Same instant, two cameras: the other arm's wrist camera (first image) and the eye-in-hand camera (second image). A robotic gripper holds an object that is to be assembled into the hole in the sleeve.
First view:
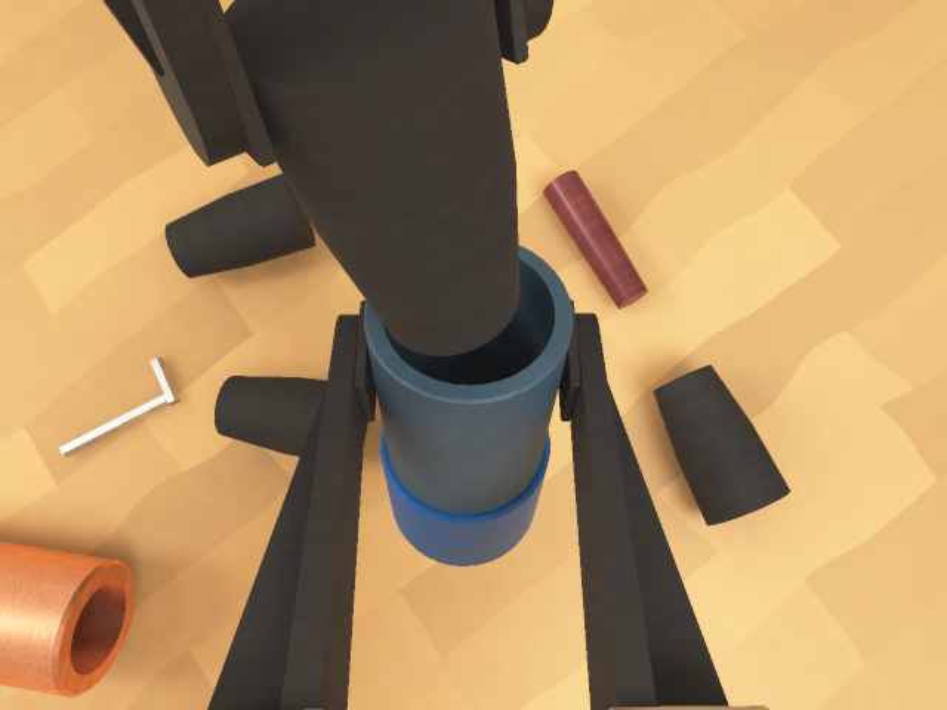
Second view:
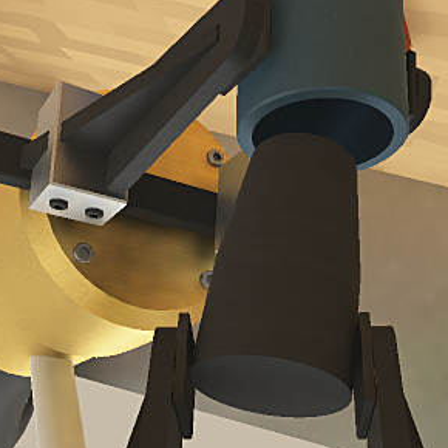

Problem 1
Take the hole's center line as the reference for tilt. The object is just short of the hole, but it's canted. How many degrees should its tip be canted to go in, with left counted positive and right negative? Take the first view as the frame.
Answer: +12°

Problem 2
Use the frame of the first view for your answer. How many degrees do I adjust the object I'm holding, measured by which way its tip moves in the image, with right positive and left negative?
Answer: -12°

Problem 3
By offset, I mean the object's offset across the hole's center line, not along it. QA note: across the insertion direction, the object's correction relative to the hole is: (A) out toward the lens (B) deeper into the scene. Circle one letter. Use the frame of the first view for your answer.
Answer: B

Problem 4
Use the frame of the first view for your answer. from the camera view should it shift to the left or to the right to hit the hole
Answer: to the right

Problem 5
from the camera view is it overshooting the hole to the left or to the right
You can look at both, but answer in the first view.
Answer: to the left

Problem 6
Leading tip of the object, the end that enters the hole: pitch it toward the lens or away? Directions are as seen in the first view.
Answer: Away

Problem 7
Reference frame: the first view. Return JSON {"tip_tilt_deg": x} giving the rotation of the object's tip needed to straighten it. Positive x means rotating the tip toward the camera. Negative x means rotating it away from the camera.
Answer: {"tip_tilt_deg": -4}
